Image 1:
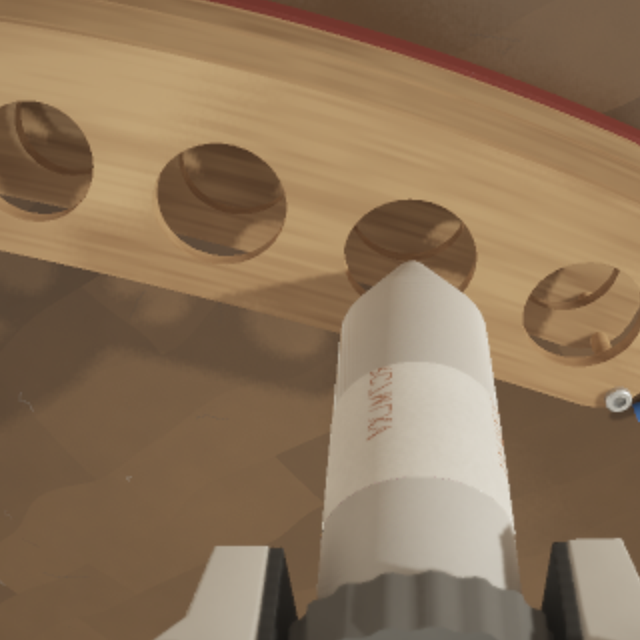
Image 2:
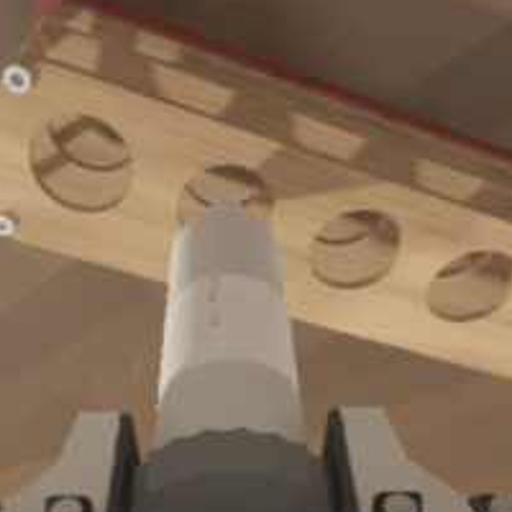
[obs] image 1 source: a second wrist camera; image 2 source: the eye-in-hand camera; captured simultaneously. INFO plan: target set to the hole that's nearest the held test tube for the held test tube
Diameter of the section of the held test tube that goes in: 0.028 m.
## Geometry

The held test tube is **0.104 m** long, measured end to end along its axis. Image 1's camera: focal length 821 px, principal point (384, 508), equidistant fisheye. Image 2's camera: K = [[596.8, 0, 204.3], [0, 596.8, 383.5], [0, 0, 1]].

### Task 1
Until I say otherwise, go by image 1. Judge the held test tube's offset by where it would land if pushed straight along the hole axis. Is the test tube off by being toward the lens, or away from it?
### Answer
Away from the lens, 2.6 mm.

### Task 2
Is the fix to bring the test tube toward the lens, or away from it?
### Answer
Toward the lens, 2.6 mm.

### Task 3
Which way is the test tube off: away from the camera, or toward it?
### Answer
away
